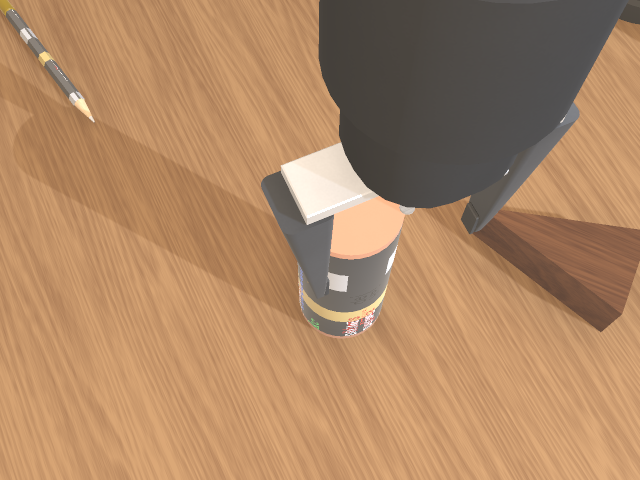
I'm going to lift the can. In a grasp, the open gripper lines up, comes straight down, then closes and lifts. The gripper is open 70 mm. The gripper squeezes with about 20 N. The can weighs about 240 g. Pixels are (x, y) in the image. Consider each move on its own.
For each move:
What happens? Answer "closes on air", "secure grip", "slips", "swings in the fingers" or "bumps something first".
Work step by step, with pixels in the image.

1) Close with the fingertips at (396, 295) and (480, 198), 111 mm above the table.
Way in: clear.
Between the pads: nothing. They close 11 mm to the side of it.
Answer: closes on air

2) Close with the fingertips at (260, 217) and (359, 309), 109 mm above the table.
Way in: clear.
The fingers overlap it by 25 mm from their tips.
They meet a corner or a slope.
That's too steep for friction to hold.
Answer: slips

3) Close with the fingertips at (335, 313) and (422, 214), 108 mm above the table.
Way in: clear.
The fingers overlap it by 26 mm from their tips.
They meet a corner or a slope.
That's too steep for friction to hold.
Answer: slips
